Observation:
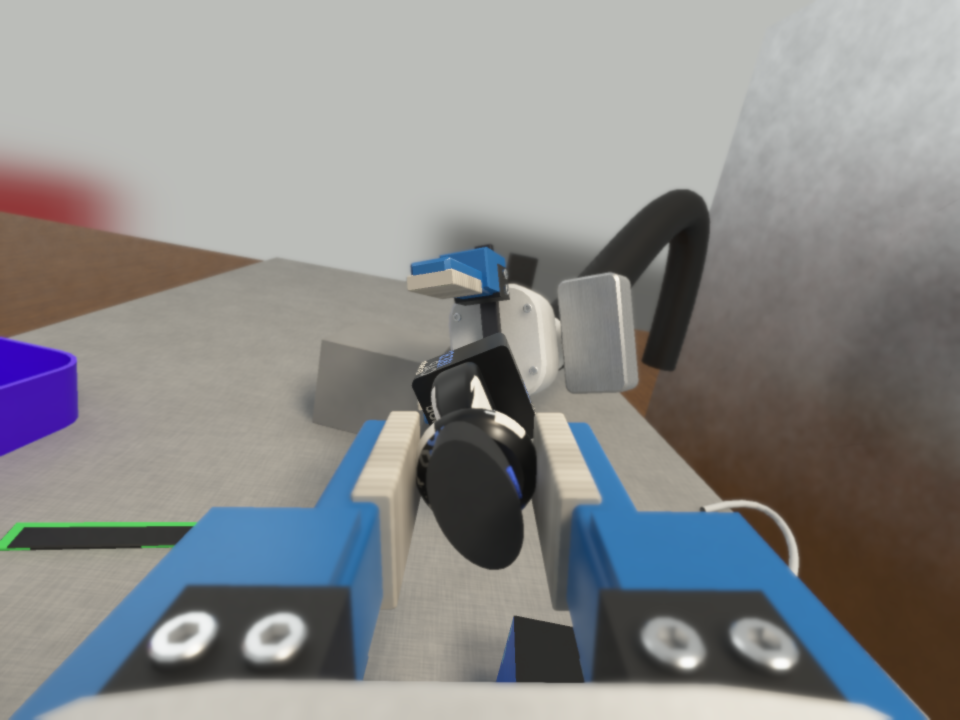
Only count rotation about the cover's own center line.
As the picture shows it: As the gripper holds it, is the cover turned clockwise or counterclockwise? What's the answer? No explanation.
counterclockwise
